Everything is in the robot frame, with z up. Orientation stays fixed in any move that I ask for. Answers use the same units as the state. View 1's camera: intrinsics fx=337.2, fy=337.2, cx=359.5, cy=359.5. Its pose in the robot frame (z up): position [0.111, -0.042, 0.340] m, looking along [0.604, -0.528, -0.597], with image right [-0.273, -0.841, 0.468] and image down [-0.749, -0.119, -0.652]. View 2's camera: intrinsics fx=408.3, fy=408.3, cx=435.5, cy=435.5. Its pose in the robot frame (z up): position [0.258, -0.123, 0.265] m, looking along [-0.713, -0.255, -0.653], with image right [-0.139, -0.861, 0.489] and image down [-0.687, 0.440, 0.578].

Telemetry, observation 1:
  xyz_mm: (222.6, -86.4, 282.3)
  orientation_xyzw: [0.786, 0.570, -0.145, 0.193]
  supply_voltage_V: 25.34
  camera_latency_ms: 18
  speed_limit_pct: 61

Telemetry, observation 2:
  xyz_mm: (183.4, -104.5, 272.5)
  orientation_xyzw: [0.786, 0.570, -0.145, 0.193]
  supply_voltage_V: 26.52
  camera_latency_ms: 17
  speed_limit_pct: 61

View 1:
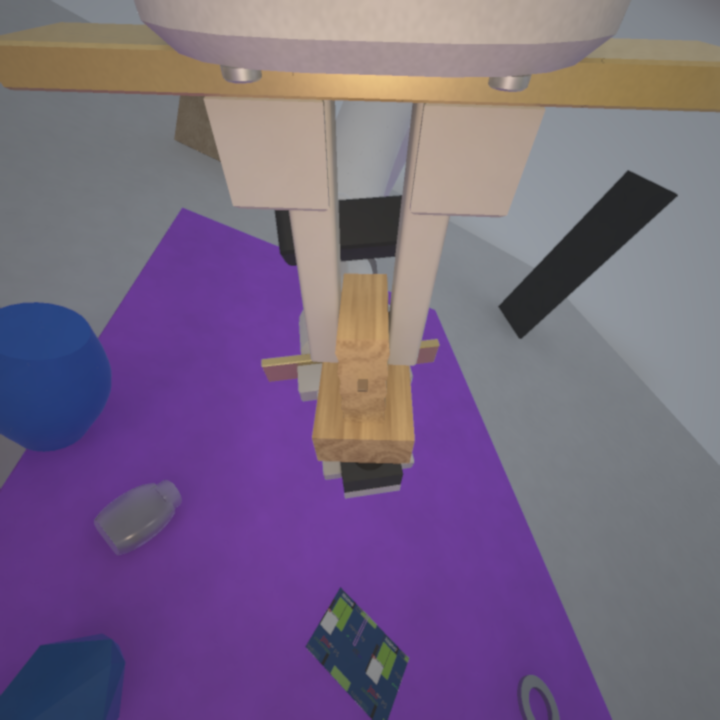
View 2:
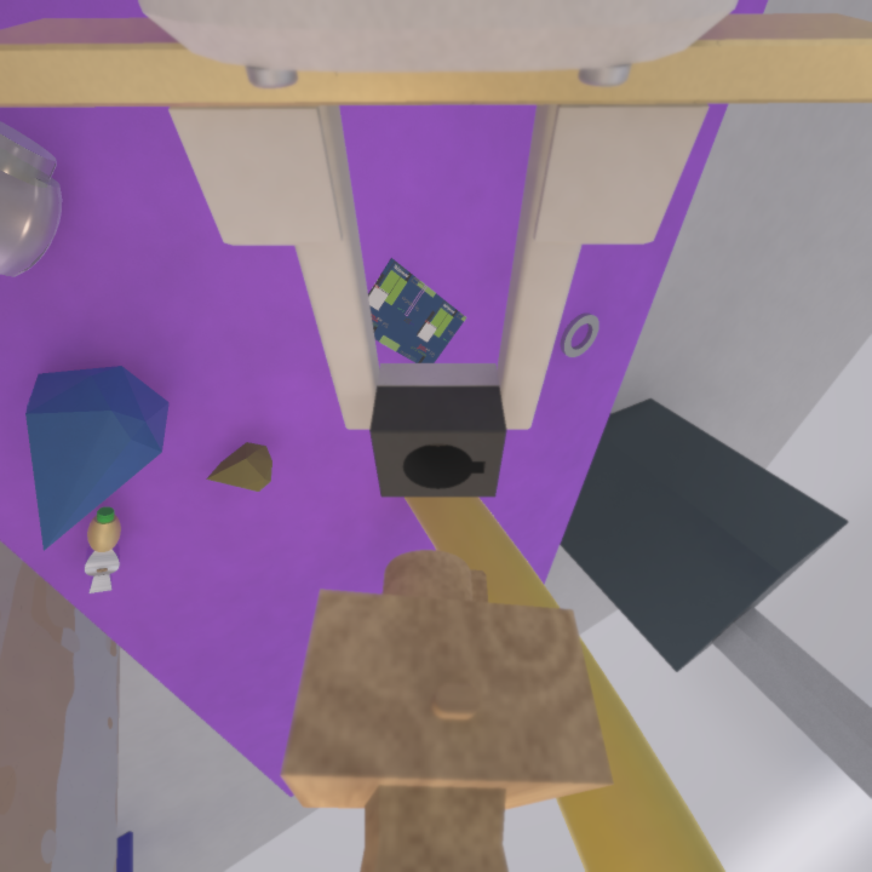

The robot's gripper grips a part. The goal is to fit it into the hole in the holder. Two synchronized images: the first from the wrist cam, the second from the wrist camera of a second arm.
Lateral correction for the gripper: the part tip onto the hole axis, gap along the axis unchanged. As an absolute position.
(182.8, -106.3, 273.5)

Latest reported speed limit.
61%

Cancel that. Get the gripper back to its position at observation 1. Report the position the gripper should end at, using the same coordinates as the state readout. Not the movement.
(222.6, -86.4, 282.3)
